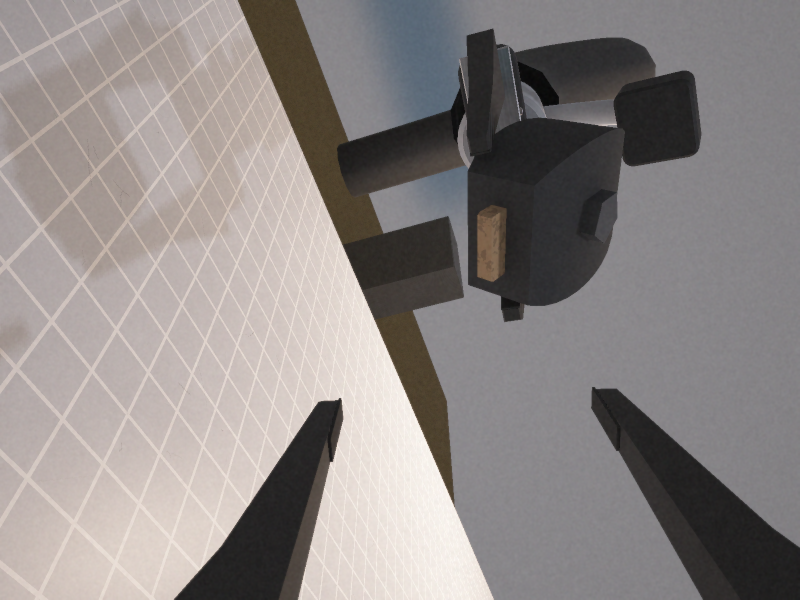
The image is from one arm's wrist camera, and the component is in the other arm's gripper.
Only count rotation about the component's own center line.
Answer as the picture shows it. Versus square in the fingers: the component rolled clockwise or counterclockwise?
clockwise

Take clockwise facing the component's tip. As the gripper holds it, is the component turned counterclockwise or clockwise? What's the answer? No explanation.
clockwise

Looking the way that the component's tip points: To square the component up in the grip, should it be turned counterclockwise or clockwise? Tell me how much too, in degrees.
13° clockwise

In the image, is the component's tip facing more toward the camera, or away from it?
toward
